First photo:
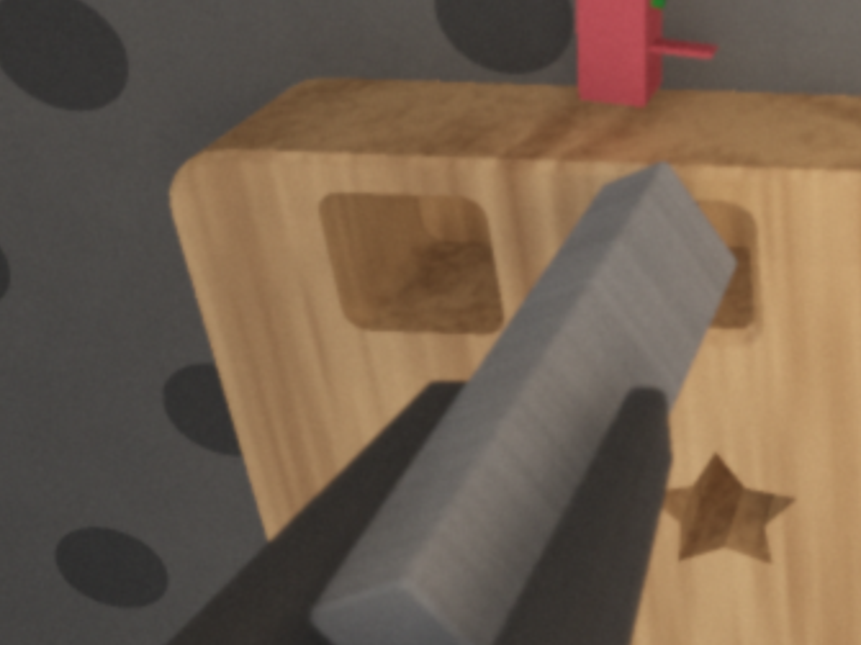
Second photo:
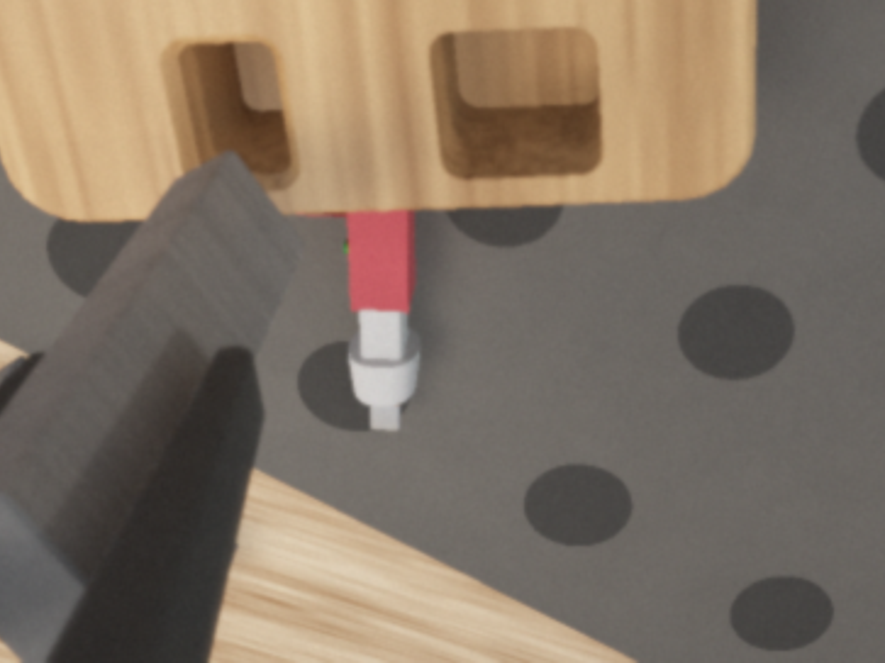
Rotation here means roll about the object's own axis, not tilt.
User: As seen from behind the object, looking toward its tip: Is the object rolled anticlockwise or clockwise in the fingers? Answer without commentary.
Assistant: anticlockwise
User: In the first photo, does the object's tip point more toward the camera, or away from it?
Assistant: away
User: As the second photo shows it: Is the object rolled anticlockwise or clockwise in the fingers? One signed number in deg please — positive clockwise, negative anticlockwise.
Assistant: -27.2
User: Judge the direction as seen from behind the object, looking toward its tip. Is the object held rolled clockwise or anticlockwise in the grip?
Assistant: anticlockwise
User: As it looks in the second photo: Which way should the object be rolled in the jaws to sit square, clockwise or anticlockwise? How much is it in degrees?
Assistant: 27.2 degrees clockwise
